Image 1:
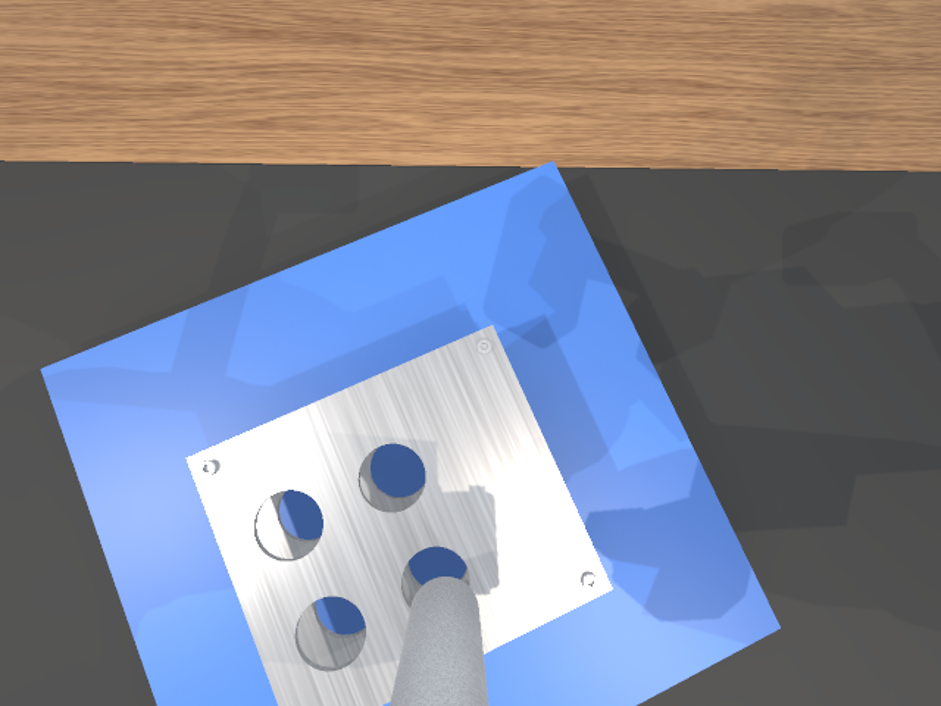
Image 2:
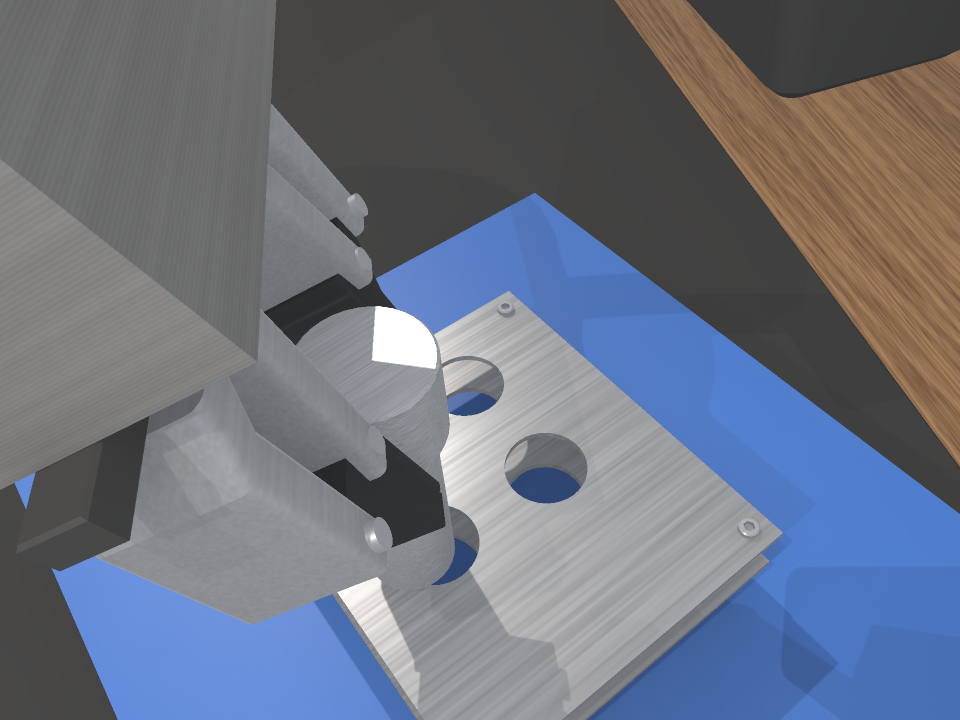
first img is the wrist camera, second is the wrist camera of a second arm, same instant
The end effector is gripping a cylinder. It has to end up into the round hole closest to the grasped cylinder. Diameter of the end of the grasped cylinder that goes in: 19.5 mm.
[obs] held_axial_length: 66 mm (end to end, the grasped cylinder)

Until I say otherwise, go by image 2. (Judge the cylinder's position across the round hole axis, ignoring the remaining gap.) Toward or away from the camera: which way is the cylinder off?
Toward the camera
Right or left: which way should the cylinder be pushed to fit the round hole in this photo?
It should be pushed to the right.
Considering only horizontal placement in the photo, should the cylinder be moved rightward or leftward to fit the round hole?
It should be moved rightward.
